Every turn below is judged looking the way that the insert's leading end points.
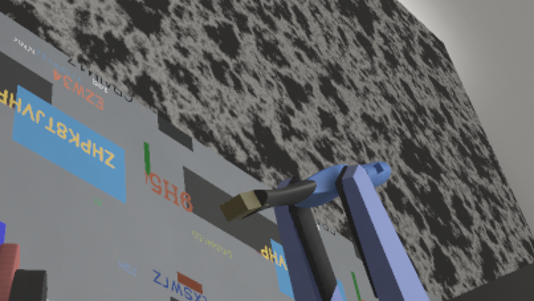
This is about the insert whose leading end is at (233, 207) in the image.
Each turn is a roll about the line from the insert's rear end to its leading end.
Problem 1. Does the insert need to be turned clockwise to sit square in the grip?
no
